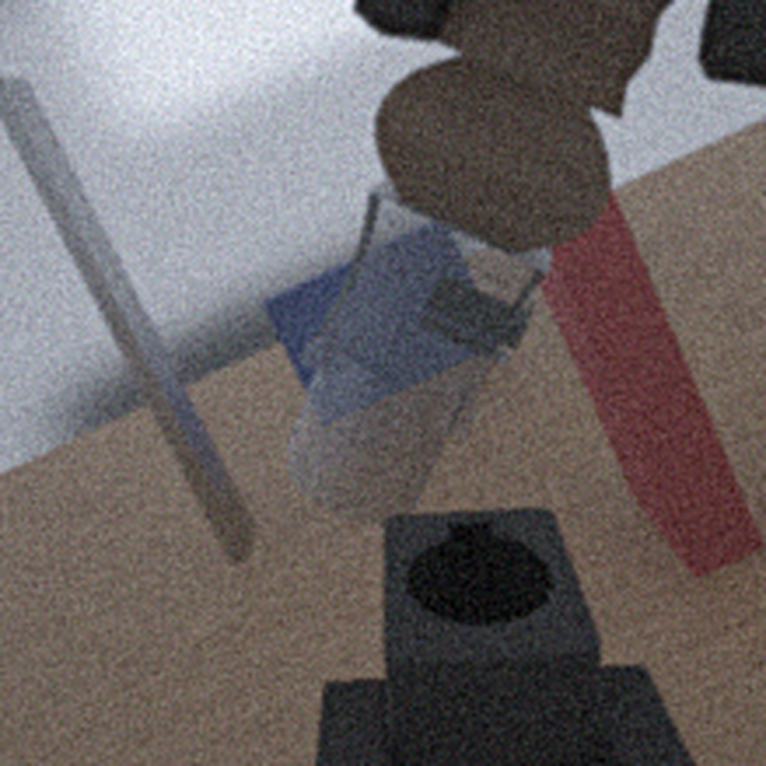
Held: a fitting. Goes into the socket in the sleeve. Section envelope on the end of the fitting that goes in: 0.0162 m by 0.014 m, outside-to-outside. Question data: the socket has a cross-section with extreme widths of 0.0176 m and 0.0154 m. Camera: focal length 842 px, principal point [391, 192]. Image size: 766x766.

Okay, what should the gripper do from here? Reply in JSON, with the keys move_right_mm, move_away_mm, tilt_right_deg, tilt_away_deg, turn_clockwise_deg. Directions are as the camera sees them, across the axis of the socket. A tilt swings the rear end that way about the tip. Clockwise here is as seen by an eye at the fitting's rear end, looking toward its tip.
{"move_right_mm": 12.7, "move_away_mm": 3.3, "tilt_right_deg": -25, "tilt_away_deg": 4, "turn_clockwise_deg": -13}
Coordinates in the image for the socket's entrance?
[478, 574]
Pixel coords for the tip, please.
[350, 478]
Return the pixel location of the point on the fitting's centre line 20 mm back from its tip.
[427, 302]
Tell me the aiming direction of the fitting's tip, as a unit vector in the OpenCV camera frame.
[-0.37, 0.90, 0.23]
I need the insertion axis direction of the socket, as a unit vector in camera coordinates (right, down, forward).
[0.05, 0.98, 0.17]
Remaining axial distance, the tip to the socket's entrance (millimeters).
13 mm
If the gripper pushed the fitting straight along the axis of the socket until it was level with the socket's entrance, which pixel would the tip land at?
[357, 600]
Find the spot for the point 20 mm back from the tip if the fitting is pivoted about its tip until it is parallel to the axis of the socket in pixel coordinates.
[337, 283]
